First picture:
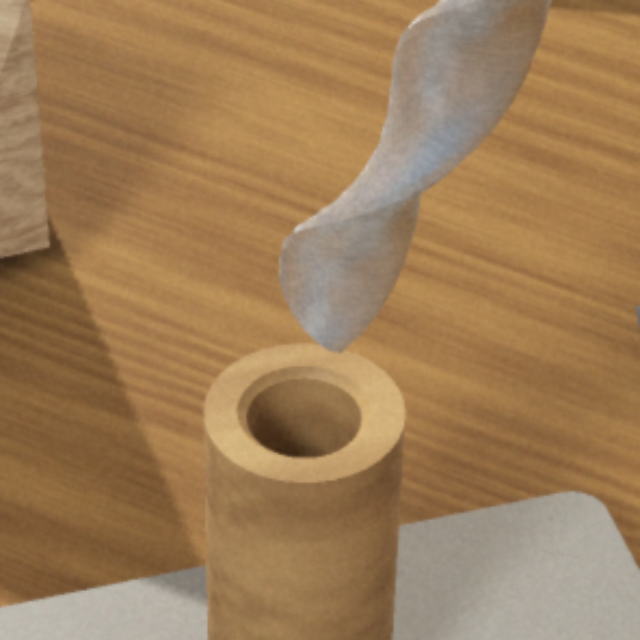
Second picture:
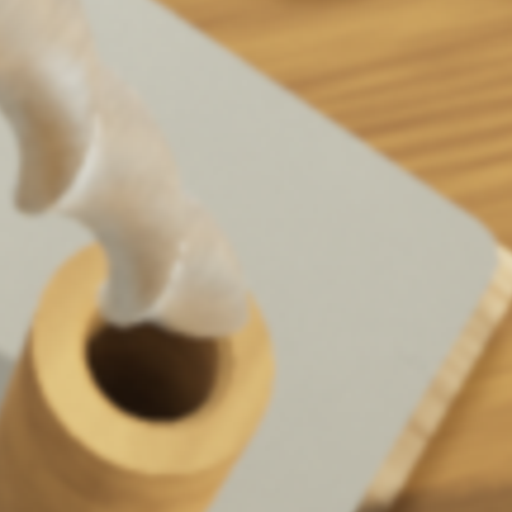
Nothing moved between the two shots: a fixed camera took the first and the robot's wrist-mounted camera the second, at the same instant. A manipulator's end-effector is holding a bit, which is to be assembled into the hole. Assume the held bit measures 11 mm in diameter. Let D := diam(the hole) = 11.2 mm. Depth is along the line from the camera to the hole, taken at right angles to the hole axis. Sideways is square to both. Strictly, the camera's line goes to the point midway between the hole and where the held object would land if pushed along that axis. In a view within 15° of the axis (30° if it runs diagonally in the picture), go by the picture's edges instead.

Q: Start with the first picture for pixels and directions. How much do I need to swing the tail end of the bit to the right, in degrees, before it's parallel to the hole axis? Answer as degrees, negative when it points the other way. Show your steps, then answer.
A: Leading end at (313, 307)
30 mm back along its center line: (441, 94)
If it were straight, that would be at (318, 46)
The difference has a component of 123.2 px to the right
At about 11.81 px/mm, that's 123.2 / 11.81 = 10.4 mm
Its tail end leans asin(10.4 / 30) = 20° that way, so its leading end points to the left
Final answer: -20
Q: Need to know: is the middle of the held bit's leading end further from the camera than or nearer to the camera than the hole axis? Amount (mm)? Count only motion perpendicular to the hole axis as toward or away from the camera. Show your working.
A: The first picture: leading end at (313, 307), hole at (304, 411)
The second picture: leading end at (179, 298), hole at (153, 350)
Let g be the gap along the axis, d the offset away from the first picture's camera, and s the offset to the right in the first picture
s ≈ 0.6 mm
In the first picture it looks 9.8 mm out along the axis: 0.72 g + 0.69 d = 9.8
In the second picture it looks 0.1 mm across the axis (right is positive): 0.91 d - 0.42 s = 0.1
Solving: g = 13.2 mm, d = 0.4 mm
Final answer: further, 0.4 mm
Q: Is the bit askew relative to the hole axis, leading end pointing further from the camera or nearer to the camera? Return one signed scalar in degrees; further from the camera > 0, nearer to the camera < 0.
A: 8
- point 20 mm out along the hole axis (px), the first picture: (307, 255)
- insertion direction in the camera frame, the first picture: [0.06, 0.70, 0.71]
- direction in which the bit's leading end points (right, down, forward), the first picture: [-0.28, 0.55, 0.79]
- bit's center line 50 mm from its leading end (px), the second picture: (32, 87)
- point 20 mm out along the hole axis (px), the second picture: (198, 255)
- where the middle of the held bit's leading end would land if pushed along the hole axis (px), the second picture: (150, 358)
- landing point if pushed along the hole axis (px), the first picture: (310, 408)
